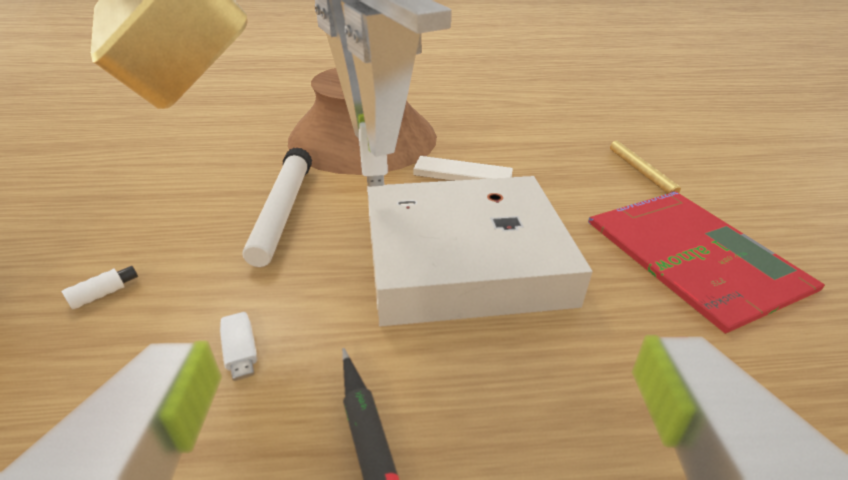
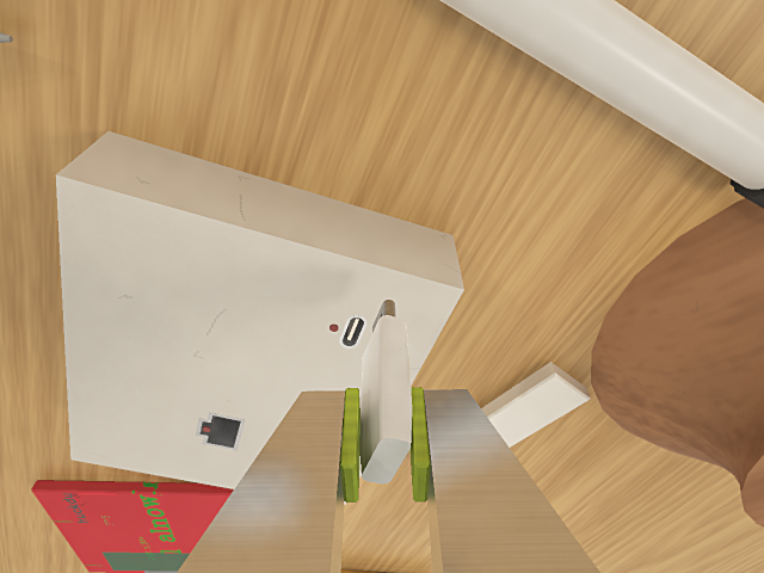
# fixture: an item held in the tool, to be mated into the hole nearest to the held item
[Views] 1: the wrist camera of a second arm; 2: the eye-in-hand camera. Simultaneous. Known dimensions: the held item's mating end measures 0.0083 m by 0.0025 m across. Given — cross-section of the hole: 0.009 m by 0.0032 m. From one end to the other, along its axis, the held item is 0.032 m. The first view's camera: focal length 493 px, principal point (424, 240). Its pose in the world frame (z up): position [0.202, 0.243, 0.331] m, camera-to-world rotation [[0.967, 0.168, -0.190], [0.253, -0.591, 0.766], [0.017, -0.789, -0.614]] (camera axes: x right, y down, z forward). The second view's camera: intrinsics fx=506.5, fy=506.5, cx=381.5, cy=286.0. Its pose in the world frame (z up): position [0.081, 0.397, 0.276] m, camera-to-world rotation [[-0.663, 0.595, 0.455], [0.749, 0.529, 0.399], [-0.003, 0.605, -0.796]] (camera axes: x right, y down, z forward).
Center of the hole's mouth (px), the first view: (407, 202)
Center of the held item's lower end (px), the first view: (375, 185)
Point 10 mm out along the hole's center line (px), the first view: (406, 186)
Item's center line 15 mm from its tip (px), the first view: (373, 158)
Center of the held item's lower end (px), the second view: (383, 315)
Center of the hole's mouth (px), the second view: (353, 332)
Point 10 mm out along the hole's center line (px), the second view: (350, 364)
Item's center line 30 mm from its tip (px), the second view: (385, 446)
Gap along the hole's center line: 10 mm
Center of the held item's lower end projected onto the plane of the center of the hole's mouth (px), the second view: (383, 283)
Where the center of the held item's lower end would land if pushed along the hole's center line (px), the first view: (376, 202)
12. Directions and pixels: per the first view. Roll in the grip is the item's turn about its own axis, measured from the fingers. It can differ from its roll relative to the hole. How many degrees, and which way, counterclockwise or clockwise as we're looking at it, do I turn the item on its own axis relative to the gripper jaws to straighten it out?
19 degrees counterclockwise
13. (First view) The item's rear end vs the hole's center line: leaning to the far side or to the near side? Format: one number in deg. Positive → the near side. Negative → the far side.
0
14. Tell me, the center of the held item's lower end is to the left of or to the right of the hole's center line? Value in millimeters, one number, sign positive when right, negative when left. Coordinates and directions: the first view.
-15
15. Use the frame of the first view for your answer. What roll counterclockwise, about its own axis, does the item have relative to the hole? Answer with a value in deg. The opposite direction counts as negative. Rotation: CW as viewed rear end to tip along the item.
0
